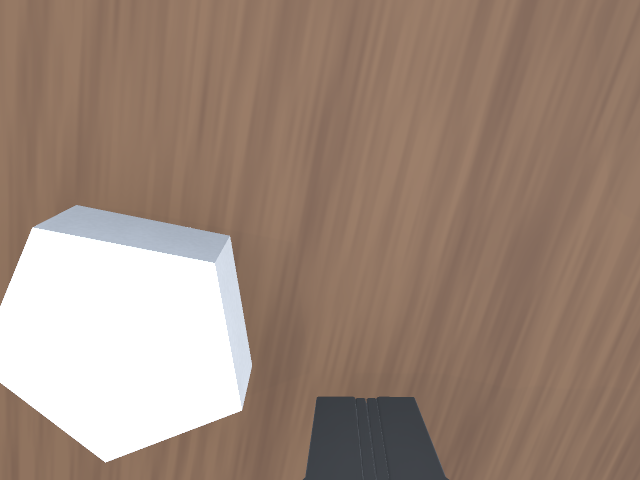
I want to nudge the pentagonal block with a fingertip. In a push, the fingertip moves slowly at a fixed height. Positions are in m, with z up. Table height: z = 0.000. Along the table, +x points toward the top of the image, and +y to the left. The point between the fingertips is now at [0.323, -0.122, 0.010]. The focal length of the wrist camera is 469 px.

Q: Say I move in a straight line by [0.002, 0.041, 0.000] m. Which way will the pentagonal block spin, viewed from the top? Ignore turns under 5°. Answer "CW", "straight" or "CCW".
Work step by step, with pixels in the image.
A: The push goes from [364, 417] to [175, 409].
In the image, it goes mostly left.
The center of mass is at [130, 330]. Projected to the push's height, it's at [127, 335].
The push's line passes below the center of mass.
Pushing left, below the center of mass, turns it clockwise.
Answer: CW
